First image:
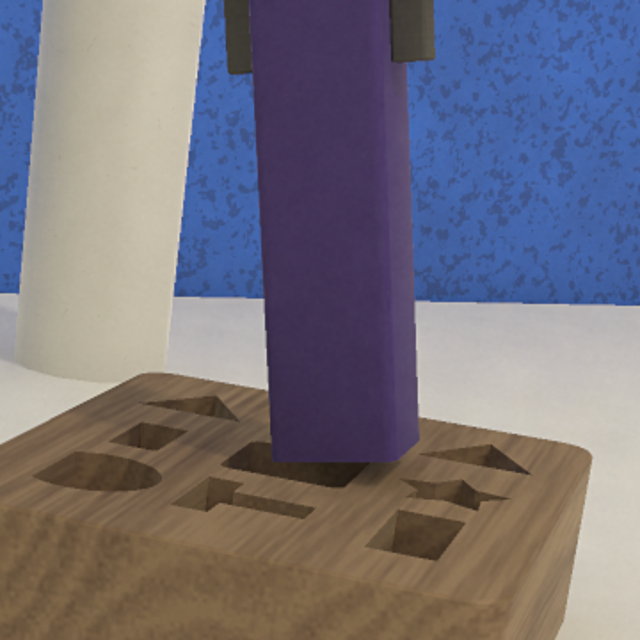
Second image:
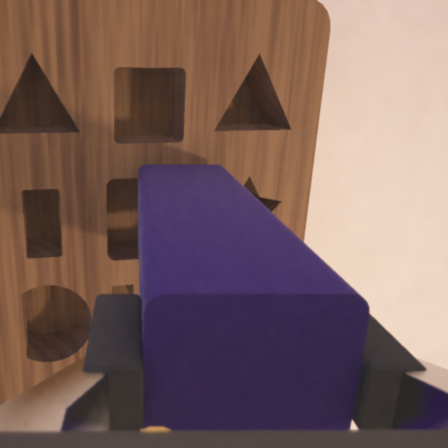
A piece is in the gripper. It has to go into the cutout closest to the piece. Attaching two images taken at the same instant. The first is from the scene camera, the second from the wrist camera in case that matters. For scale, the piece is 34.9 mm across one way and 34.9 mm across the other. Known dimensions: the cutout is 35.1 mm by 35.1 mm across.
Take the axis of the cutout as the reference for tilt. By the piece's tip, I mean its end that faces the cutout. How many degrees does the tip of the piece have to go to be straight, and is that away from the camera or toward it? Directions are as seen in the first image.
4°, away from the camera
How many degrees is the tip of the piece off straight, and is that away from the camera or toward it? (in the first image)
4°, toward the camera
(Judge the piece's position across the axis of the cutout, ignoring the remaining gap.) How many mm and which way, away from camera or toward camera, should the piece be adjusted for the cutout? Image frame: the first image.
3.1 mm toward the camera.
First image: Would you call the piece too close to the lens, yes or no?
No
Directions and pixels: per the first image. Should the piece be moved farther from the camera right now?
No
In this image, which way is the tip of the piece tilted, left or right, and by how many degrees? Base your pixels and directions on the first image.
Right, 10 degrees
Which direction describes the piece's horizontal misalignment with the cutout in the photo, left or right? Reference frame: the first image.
Right
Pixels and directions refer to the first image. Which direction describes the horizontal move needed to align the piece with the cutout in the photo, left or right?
Left
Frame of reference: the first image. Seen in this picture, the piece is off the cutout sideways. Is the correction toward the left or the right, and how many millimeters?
Toward the left, 13.3 mm
